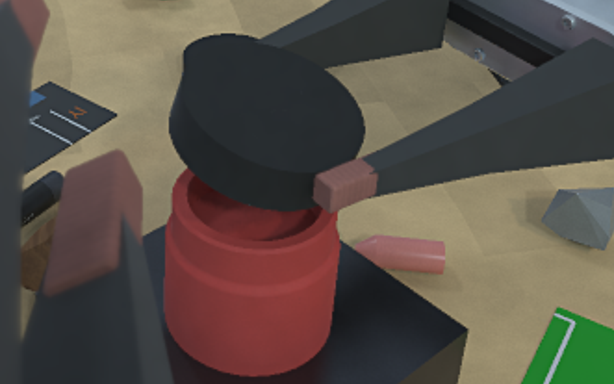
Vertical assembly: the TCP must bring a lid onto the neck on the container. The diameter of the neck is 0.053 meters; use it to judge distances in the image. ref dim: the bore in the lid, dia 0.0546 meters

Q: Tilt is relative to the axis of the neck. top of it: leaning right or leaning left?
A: right
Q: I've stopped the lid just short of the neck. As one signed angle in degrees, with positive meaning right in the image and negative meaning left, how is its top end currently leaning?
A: 14°
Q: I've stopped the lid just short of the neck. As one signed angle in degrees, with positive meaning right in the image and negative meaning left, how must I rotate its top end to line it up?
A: -14°
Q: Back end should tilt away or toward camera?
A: away
